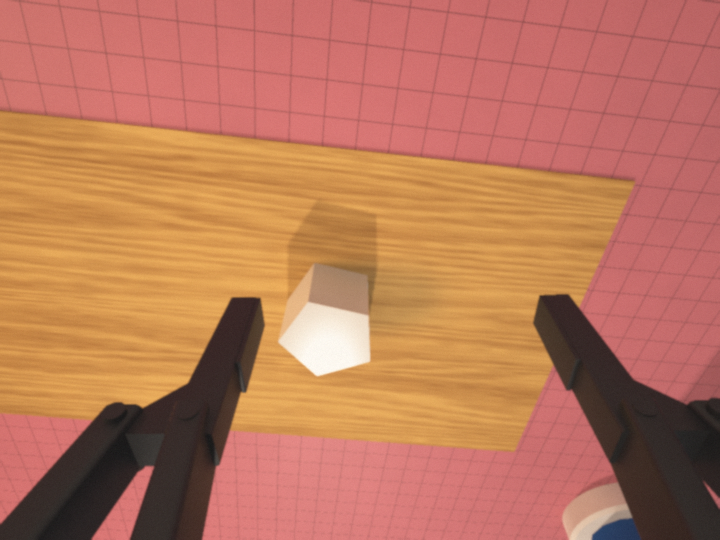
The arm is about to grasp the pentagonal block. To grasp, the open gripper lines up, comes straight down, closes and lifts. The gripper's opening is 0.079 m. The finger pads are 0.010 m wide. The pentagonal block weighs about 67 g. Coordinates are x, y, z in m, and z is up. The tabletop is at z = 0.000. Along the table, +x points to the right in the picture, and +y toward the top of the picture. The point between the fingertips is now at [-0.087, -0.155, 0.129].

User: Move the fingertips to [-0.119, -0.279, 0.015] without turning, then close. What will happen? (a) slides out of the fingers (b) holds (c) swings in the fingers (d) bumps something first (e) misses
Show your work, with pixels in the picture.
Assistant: Open fingertips: [266, 358] and [389, 357]
Their height above the table: 0.015 m
Way in: clear.
Between the pads: nothing. They close 0.003 m to the side of it.
Answer: e

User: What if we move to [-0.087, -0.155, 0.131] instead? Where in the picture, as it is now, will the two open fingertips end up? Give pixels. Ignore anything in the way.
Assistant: [261, 315] and [538, 313]

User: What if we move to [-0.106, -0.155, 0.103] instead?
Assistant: [222, 264] and [455, 262]

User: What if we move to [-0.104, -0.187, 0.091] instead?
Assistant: [247, 315] and [447, 314]

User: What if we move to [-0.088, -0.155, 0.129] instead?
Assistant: [259, 311] and [531, 309]

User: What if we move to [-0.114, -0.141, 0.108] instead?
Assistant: [185, 232] and [437, 230]

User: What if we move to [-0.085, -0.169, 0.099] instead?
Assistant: [288, 291] and [507, 289]

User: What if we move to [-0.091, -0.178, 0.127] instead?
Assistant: [259, 364] and [506, 362]

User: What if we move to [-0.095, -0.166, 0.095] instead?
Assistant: [260, 277] and [477, 275]
